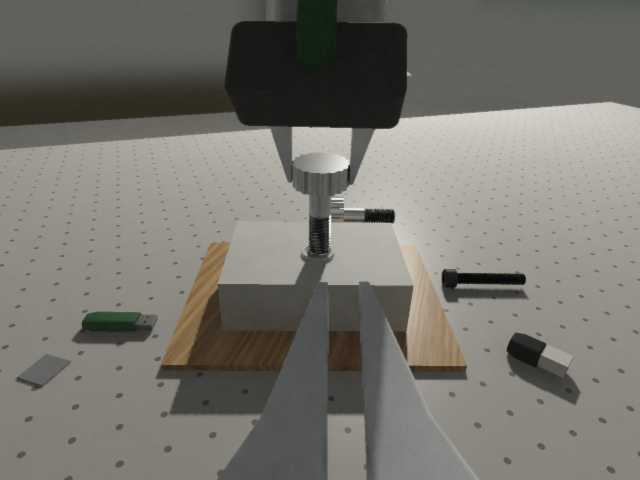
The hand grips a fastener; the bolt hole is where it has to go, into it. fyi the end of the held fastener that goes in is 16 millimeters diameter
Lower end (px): (319, 250)
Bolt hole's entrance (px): (318, 250)
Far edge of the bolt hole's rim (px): (318, 245)
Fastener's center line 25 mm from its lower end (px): (319, 220)
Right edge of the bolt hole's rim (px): (328, 251)
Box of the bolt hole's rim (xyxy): [307, 245, 328, 256]
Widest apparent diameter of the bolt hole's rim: 22 px
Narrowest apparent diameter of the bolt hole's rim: 11 px
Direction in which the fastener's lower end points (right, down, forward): [-0.02, 0.86, 0.51]
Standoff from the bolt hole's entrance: 1.7 mm
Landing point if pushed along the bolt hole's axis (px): (319, 252)
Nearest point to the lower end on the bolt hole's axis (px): (318, 248)
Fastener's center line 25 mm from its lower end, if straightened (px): (320, 219)

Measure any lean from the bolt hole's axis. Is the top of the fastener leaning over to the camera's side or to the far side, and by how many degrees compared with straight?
To the camera's side, 2 degrees.

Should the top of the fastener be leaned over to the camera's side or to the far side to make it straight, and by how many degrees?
To the far side, 2 degrees.
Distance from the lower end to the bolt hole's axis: 2.1 mm
